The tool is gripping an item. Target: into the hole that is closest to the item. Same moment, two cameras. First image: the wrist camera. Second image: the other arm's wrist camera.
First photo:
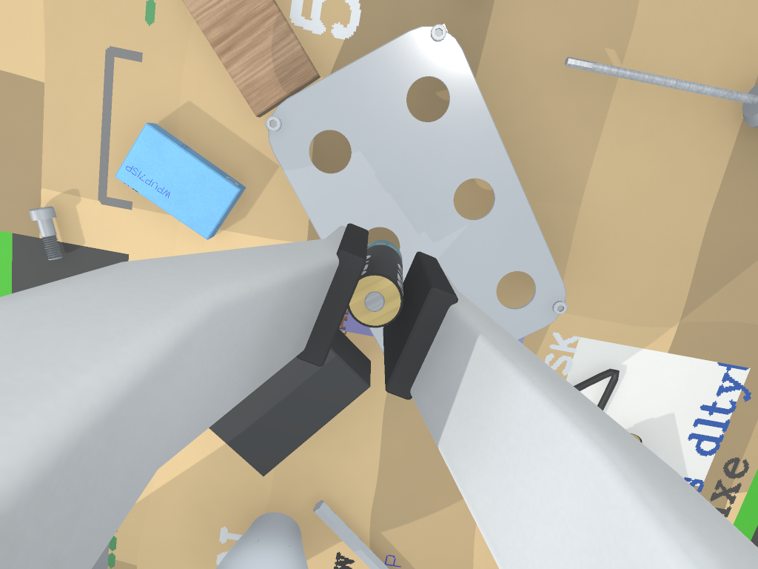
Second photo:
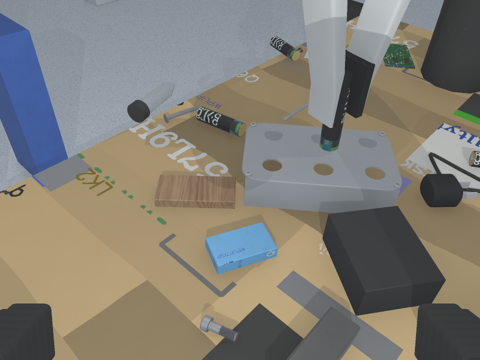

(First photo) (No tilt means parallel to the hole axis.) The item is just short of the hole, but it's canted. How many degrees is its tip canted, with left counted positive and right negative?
-3°
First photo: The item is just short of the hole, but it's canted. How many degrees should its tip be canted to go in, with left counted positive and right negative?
+3°
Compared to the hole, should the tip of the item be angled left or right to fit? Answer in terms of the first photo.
Left.
